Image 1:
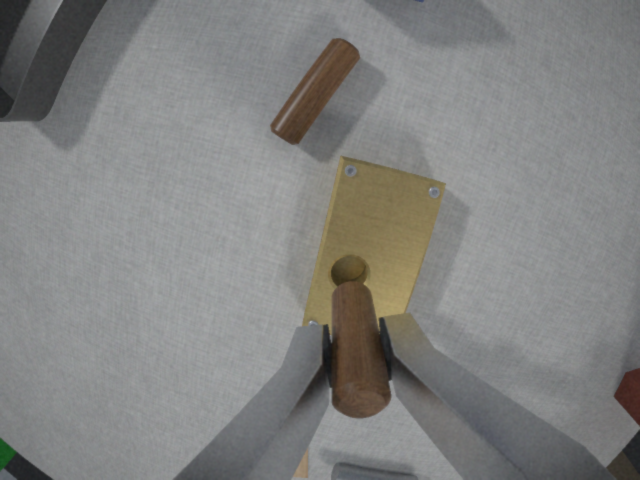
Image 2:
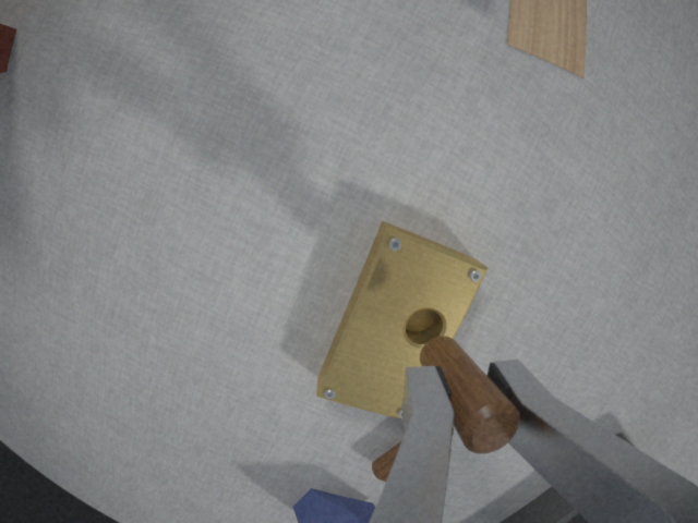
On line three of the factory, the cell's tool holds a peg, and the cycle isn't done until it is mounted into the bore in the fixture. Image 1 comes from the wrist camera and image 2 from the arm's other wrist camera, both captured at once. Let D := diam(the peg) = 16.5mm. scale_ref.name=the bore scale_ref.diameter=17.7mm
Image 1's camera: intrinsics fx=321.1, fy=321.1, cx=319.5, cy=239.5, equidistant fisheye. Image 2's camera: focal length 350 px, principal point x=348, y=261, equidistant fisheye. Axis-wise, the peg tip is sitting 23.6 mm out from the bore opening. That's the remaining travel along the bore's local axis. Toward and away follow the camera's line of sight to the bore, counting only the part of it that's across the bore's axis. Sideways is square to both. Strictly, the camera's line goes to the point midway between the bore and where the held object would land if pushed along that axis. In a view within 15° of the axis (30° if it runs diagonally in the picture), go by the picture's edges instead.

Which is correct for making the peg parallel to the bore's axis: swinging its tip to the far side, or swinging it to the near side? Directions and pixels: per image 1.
far side

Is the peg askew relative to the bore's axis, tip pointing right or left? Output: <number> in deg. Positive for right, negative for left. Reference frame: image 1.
0

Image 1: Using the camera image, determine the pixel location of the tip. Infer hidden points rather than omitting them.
x=351, y=296

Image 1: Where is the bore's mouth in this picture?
x=349, y=274

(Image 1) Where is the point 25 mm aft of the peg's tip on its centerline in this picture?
x=355, y=335

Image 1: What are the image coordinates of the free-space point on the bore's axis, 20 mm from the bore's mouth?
x=351, y=292

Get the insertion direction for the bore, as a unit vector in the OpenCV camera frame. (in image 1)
[0.05, -0.27, 0.96]

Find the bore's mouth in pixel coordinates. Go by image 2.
x=425, y=328

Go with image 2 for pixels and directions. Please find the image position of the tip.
x=438, y=353

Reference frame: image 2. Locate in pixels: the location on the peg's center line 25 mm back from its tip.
x=458, y=382

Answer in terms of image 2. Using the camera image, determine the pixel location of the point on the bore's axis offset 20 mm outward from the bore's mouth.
x=436, y=349

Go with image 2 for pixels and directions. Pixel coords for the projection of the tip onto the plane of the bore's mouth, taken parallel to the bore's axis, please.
x=425, y=328

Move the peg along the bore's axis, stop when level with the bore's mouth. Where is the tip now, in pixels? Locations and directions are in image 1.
x=349, y=274

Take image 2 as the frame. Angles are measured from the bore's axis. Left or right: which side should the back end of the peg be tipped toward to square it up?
Left
